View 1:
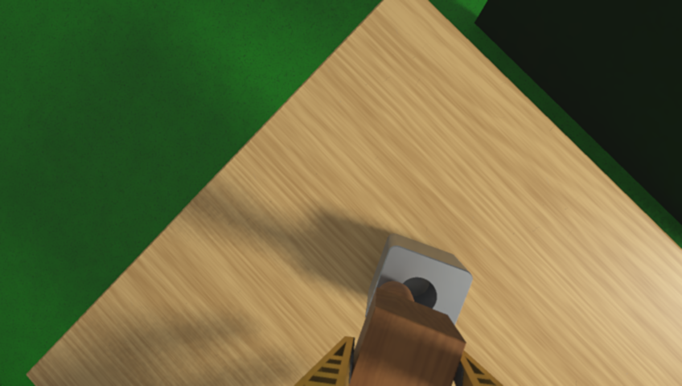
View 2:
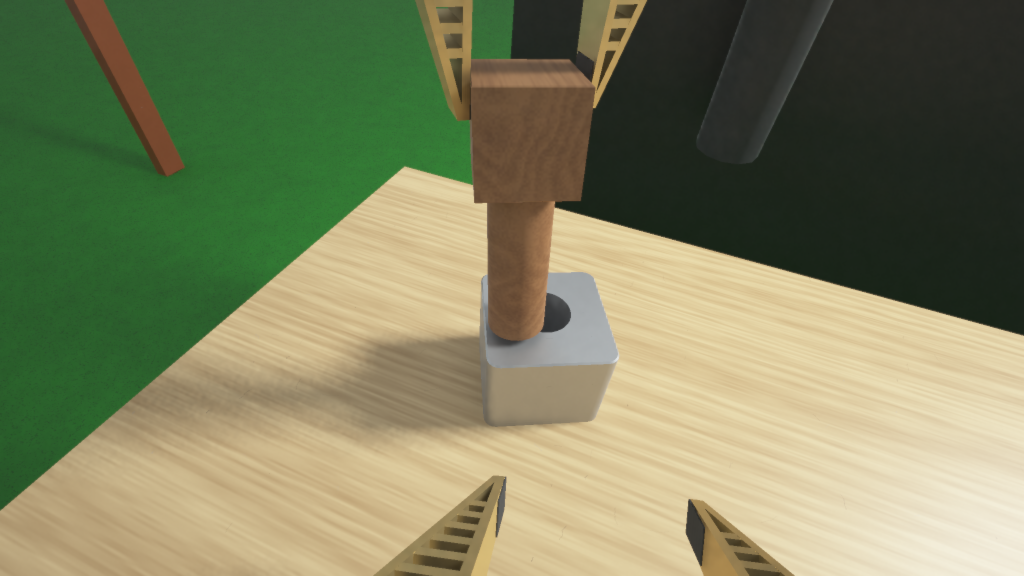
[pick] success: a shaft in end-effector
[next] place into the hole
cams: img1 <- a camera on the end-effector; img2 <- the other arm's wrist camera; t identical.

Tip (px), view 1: (393, 299)
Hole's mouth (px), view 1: (417, 295)
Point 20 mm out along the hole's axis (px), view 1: (420, 305)
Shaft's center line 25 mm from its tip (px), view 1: (395, 308)
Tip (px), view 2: (515, 321)
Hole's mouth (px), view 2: (543, 311)
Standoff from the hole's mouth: 2.8 mm
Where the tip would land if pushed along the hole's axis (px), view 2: (515, 324)
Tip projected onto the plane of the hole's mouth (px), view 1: (393, 298)
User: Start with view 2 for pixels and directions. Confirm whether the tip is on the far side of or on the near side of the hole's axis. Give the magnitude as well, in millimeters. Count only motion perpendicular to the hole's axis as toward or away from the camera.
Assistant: 12.4 mm to the near side
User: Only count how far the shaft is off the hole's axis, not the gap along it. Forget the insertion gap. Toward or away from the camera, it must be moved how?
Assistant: Away from the camera
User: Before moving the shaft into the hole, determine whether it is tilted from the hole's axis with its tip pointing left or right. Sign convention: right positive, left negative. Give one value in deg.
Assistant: 3
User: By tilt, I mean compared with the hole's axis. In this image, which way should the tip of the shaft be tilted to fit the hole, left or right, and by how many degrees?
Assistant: Left, 3 degrees
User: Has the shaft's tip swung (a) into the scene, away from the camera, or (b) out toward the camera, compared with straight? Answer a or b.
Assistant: b
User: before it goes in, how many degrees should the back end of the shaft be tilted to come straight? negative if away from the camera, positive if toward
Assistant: +6°
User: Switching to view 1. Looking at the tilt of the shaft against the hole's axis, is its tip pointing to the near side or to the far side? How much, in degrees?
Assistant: 7 degrees to the far side
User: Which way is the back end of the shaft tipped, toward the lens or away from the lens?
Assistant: Toward the lens
